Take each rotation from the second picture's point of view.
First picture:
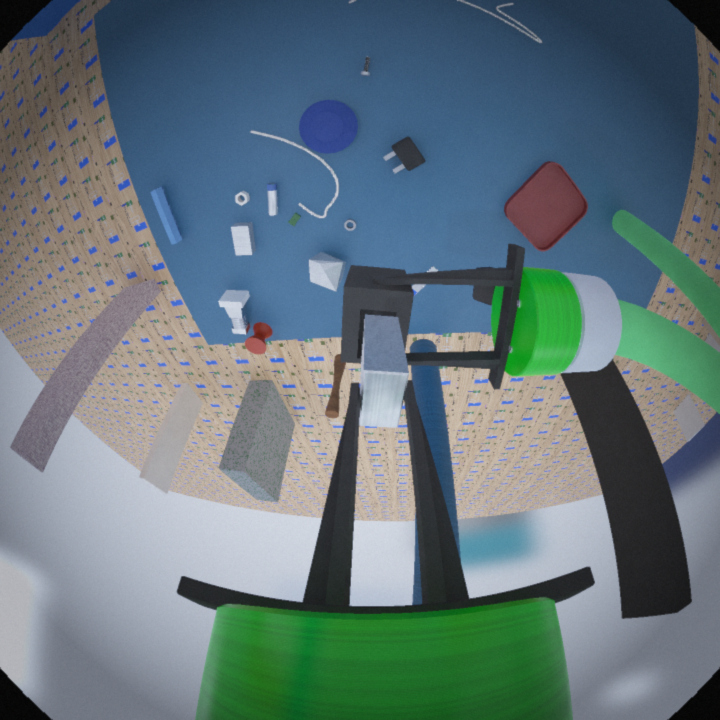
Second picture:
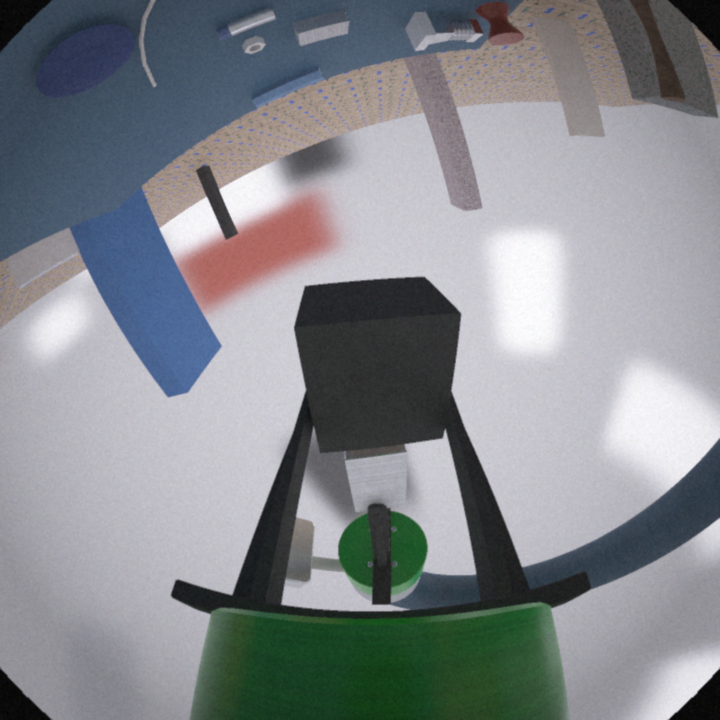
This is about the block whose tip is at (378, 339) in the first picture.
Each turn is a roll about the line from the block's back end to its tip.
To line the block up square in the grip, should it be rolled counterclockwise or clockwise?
Clockwise
